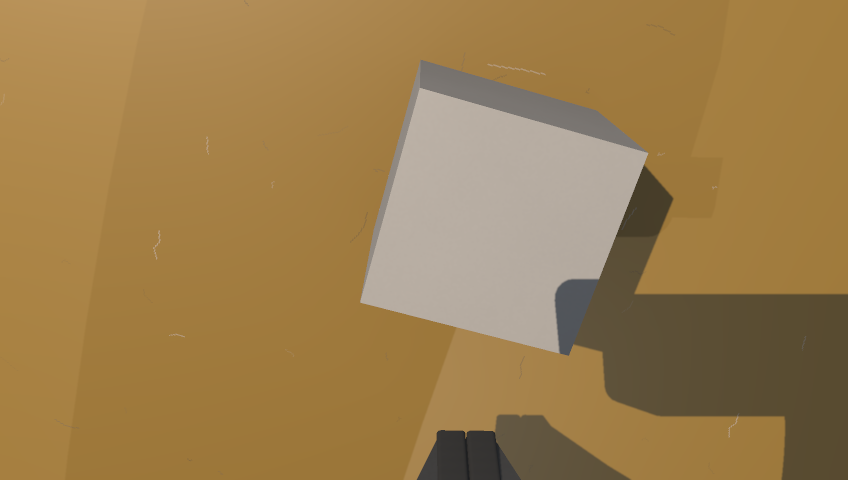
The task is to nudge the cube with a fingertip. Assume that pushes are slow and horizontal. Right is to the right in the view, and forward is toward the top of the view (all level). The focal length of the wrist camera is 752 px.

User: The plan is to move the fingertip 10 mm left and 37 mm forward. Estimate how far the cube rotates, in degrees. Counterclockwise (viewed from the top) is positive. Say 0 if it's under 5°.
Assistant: -14

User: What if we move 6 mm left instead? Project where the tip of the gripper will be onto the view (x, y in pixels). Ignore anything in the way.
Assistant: (433, 444)

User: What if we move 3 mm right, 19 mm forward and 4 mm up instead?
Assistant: (481, 374)
